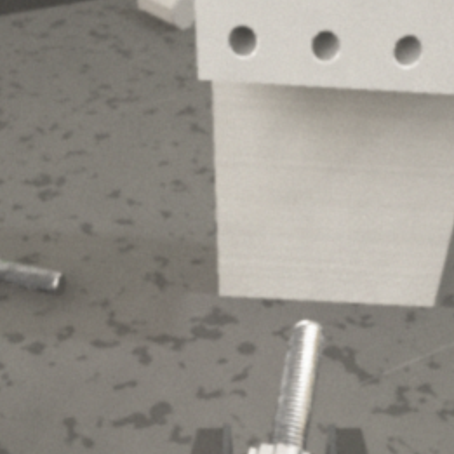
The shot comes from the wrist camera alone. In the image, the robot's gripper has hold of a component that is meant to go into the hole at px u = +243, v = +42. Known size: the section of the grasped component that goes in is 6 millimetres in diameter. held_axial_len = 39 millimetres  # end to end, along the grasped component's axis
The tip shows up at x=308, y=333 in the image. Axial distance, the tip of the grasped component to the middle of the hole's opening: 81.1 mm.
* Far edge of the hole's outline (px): x=242, y=57
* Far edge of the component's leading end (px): x=306, y=345
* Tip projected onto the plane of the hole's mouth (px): x=309, y=124
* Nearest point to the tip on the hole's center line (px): x=211, y=240

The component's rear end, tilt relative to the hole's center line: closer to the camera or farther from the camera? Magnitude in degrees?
Farther, 1°

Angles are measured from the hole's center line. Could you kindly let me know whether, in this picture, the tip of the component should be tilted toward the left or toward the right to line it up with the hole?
The tip should be tilted toward the left.

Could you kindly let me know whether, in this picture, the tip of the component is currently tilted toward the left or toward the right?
The tip is tilted toward the right.

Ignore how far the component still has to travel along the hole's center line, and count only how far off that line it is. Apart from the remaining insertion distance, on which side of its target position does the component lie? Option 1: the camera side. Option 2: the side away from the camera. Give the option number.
2

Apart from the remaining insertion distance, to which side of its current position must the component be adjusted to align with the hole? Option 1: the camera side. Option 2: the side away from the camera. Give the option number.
1
